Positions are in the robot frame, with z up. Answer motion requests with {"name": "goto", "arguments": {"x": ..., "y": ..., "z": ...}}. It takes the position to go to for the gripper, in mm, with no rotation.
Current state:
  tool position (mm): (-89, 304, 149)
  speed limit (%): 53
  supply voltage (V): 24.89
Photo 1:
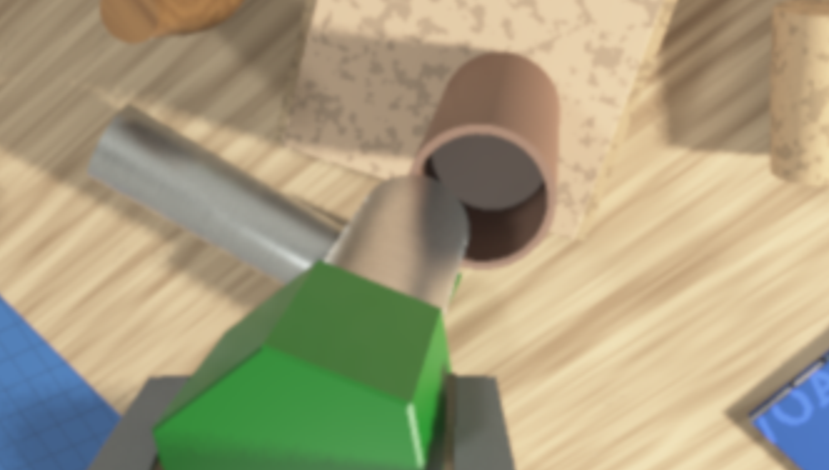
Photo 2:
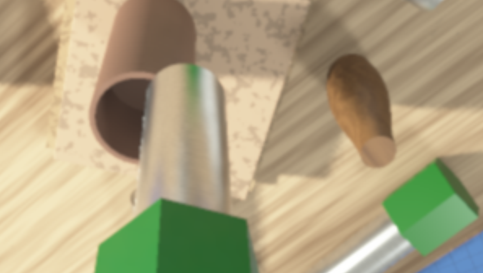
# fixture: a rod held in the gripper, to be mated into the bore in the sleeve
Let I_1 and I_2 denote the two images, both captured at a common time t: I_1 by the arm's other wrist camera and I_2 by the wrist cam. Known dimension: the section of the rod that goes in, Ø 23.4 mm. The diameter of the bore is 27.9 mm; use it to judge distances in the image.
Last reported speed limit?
53%
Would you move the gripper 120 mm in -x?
{"name": "goto", "arguments": {"x": -209, "y": 304, "z": 149}}
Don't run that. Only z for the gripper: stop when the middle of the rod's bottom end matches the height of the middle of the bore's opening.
{"name": "goto", "arguments": {"x": -89, "y": 304, "z": 148}}
